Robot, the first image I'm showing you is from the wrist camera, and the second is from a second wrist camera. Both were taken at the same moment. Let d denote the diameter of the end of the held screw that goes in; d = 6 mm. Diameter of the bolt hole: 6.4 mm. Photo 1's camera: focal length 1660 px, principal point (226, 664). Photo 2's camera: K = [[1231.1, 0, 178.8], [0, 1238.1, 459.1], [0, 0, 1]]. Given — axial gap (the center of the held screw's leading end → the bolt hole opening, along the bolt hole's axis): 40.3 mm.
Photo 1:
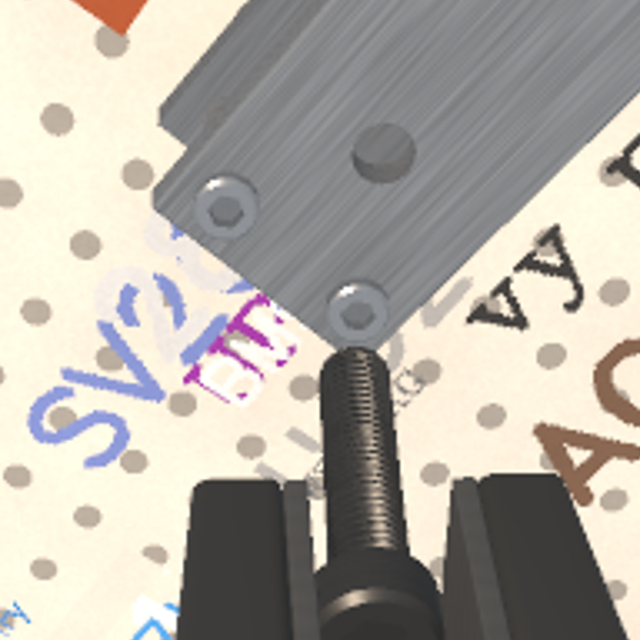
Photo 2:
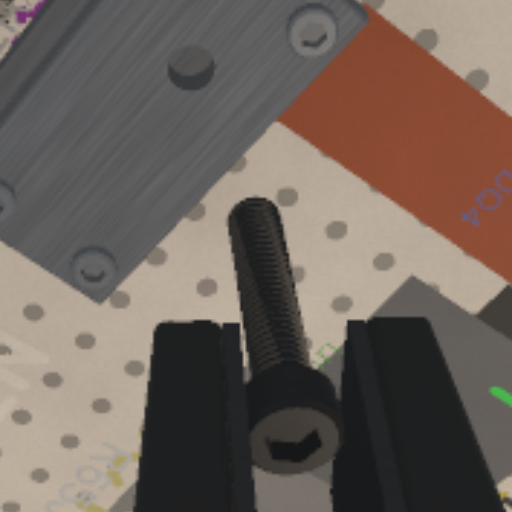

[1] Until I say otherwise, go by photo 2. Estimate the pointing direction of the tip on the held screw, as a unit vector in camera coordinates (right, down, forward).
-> [-0.05, -0.69, 0.72]

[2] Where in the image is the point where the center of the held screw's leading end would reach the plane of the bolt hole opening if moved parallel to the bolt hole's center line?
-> (230, 57)

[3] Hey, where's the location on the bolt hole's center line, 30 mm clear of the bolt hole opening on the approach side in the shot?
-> (201, 183)

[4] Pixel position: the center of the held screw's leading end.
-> (254, 219)

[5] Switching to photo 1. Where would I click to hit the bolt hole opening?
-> (383, 153)

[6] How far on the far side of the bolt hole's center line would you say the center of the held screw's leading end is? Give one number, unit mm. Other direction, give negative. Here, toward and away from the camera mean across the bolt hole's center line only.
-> +0.5

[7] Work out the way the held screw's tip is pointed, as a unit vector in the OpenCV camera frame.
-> [0.02, -0.64, 0.77]

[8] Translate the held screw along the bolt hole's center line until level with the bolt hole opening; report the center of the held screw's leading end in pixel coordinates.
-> (330, 168)

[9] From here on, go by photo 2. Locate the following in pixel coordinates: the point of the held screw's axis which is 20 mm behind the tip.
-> (274, 331)

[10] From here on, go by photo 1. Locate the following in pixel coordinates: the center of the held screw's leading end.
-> (354, 376)

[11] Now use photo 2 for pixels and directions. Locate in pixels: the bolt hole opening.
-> (191, 68)

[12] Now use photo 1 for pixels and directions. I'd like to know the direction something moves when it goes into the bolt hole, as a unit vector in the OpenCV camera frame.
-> [0.00, -0.65, 0.76]

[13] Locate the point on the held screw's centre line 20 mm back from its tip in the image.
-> (365, 513)

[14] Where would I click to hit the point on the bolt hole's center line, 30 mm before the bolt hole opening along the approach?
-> (408, 299)
